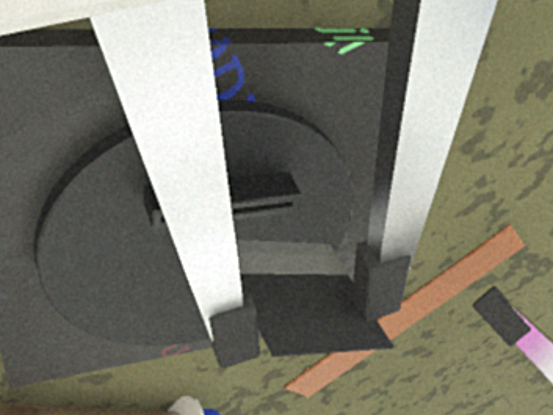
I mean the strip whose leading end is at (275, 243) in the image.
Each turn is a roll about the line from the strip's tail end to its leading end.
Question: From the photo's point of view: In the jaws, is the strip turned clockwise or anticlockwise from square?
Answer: clockwise
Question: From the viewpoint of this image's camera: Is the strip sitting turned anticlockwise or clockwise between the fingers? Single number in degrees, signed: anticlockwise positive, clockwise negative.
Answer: -27
